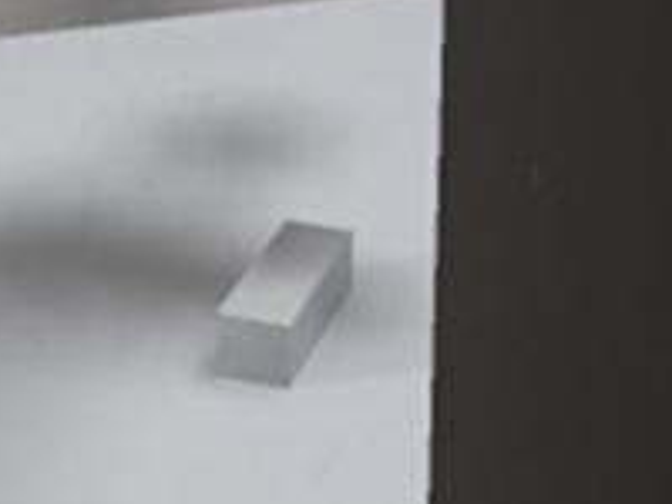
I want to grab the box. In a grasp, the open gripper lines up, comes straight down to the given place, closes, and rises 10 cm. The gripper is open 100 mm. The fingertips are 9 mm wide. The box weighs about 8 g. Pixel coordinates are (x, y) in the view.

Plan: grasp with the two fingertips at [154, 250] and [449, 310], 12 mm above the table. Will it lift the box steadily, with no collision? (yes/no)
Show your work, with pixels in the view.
Way in: clear.
The fingers overlap it by 10 mm from their tips.
Width at the pads: 22 mm
Once gripped, the pads press on it head-on.
Weight: about 8 g
Center of mass: [287, 301], 13 mm horizontally from the middle of where it's gripped
The pads can hold that.
Answer: yes
